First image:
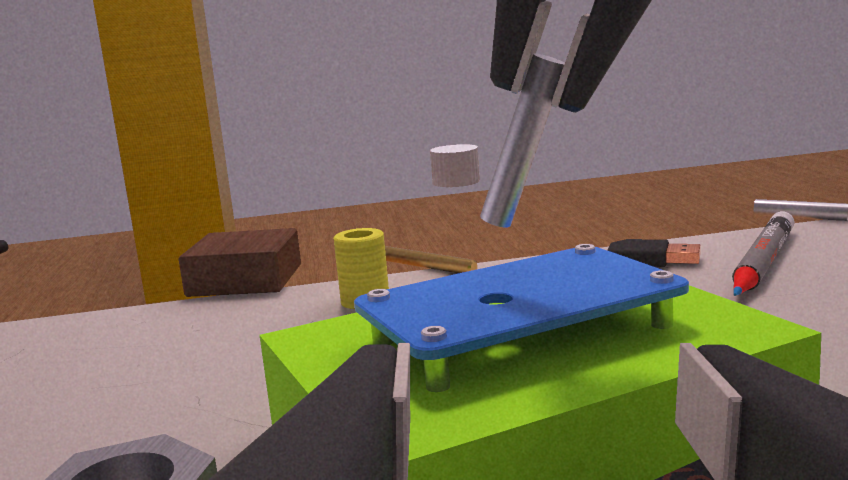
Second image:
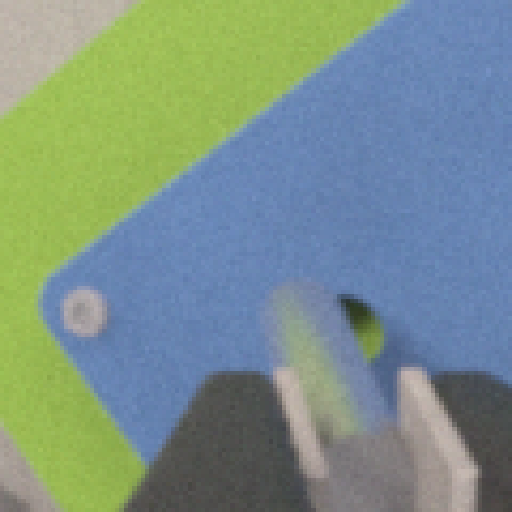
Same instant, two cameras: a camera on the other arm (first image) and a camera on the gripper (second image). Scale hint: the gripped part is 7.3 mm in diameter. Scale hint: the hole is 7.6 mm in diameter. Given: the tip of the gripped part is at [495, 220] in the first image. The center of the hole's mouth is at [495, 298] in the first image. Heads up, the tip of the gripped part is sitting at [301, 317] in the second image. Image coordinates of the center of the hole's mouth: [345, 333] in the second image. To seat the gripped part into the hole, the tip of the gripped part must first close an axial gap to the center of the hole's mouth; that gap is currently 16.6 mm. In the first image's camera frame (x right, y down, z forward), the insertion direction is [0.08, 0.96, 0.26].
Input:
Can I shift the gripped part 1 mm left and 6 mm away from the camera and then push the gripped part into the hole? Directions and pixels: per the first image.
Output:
No. That move goes the wrong way. Tilt the gripped part's rear end 21° left and 5° away from the camera, pivoting on its tip. Move the gripped part 1 mm left and 6 mm toward the camera. Then push it straight in.
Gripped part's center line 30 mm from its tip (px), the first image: [537, 94]
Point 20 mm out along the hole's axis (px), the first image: [490, 212]
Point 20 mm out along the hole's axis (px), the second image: [290, 394]
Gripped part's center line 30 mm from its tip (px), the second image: [346, 441]
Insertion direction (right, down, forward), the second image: [0.37, -0.17, 0.91]
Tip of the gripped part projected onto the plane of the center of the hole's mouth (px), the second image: [346, 274]
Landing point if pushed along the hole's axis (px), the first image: [499, 289]
